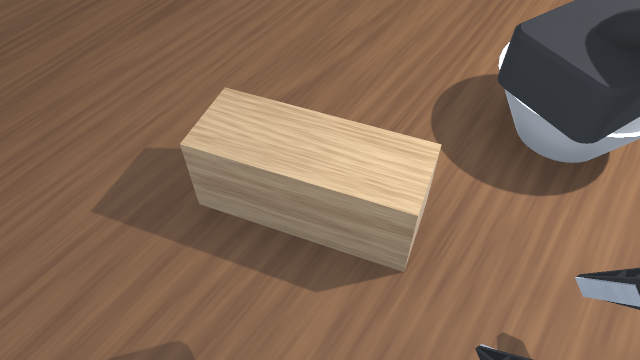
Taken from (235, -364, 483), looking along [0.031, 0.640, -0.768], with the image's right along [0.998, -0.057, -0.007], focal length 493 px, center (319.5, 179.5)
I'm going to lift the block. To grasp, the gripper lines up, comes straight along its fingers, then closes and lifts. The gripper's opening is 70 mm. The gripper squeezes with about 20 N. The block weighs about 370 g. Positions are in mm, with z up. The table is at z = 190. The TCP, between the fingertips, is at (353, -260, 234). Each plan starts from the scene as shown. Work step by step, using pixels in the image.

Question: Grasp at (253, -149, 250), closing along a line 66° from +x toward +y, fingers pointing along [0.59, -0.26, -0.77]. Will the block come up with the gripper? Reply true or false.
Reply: Open fingertips: (311, 194) and (348, 119)
Their height above the table: 60 mm
Way in: clear.
The fingers overlap it by 11 mm from their tips.
Width at the pads: 60 mm
Once gripped, the pads press on it head-on.
Weight: about 370 g
Center of mass: (311, 176)
The pads can hold that.
Answer: true

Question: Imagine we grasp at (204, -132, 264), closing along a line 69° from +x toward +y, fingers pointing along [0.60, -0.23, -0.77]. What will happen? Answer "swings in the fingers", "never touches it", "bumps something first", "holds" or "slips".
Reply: Open fingertips: (230, 161) and (273, 89)
Their height above the table: 74 mm
Way in: clear.
Between the pads: nothing. They close 8 mm short of it.
Answer: never touches it

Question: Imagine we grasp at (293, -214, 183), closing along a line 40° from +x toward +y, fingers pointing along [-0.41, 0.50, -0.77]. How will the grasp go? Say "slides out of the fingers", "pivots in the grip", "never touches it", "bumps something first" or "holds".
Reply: Open fingertips: (360, 326) and (430, 260)
Their height above the table: -7 mm
Way in: a finger hits the table at (375, 337).
Answer: bumps something first
